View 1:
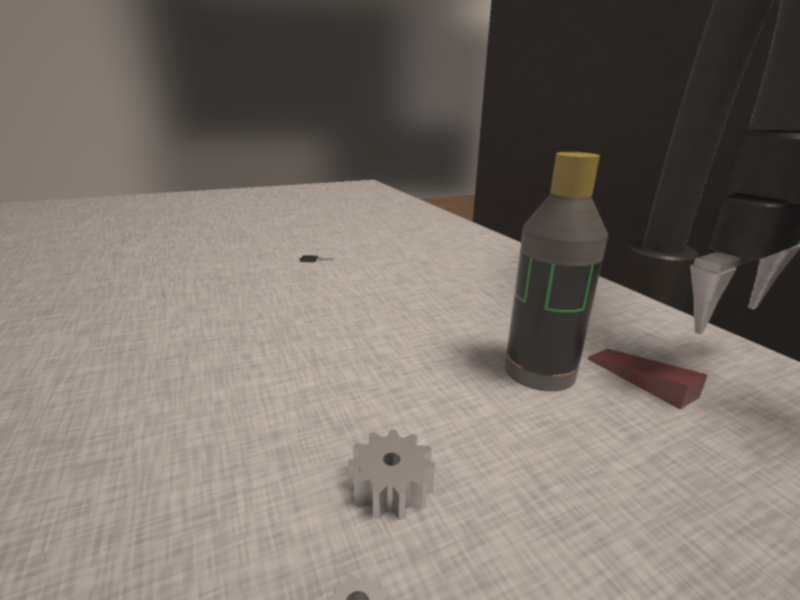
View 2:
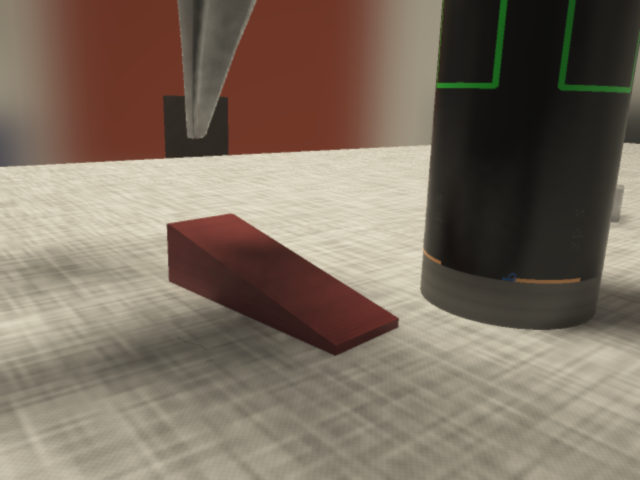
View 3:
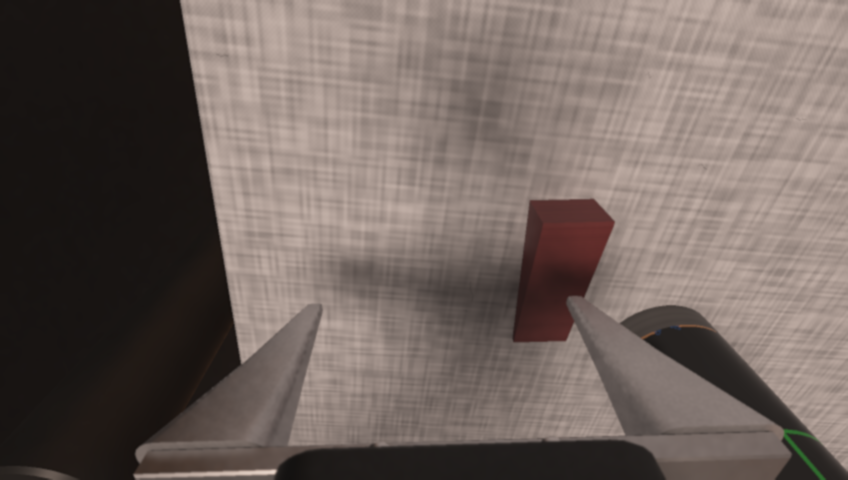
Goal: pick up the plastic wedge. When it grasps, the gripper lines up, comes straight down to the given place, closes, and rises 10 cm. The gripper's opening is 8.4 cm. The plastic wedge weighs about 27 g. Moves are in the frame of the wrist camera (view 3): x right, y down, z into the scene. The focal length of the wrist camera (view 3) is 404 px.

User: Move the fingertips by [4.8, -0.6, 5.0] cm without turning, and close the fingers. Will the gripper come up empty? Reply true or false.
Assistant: false

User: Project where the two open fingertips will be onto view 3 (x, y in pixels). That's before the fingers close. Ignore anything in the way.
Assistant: [453, 277] and [632, 272]

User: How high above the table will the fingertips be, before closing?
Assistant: 0.8 cm

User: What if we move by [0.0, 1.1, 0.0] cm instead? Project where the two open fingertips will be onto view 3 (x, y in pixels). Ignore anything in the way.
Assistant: [322, 340] and [566, 333]

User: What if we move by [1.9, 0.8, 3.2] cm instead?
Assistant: [387, 313] and [585, 307]

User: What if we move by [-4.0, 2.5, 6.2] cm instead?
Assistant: [272, 337] and [442, 332]
